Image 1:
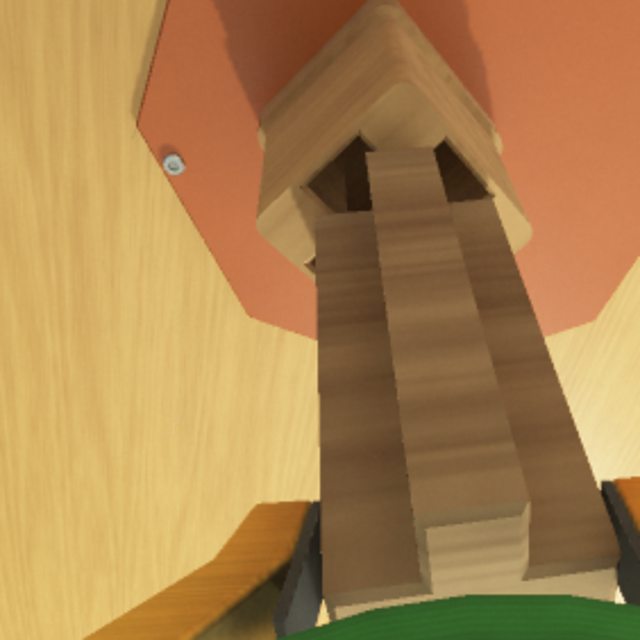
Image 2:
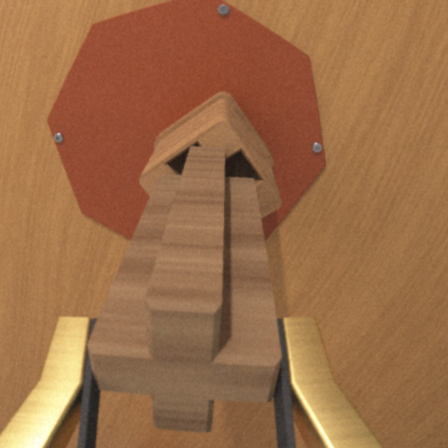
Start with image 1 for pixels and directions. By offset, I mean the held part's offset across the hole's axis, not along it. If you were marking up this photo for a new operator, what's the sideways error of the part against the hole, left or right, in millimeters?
Right, 1.7 mm
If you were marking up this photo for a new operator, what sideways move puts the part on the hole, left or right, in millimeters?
Left, 1.7 mm
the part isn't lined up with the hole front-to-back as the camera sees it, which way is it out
back, away from the camera
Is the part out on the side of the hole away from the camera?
Yes
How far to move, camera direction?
0.8 mm toward the camera.
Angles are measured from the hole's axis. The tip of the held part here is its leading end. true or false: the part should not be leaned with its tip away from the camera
false
